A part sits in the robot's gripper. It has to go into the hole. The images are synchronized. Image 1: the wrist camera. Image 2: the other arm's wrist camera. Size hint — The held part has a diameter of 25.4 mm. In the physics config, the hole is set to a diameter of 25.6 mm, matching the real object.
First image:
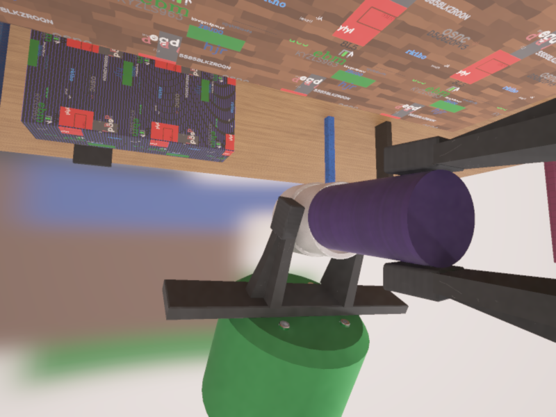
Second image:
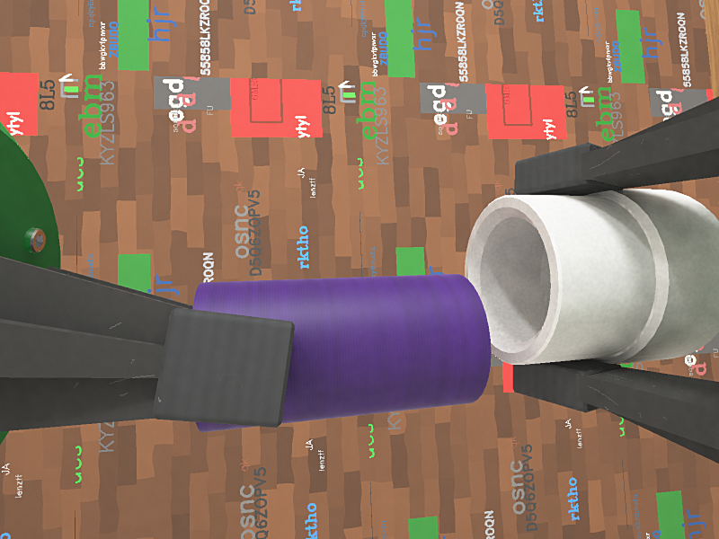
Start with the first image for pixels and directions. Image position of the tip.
x=335, y=217
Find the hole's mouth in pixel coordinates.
x=342, y=220
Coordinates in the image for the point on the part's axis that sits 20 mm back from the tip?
x=370, y=217
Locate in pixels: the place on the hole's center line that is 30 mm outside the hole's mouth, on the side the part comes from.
x=393, y=221
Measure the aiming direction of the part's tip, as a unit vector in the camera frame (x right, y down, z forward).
[-0.42, 0.01, 0.91]
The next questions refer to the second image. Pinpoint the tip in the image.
x=457, y=337
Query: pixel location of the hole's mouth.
x=502, y=279
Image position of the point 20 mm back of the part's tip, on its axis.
x=359, y=344
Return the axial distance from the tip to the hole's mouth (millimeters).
10.3
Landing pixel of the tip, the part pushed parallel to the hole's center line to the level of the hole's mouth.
x=504, y=333
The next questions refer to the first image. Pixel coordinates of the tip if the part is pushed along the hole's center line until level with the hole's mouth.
x=321, y=217
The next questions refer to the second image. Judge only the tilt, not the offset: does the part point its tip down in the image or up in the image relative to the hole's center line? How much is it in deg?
0°
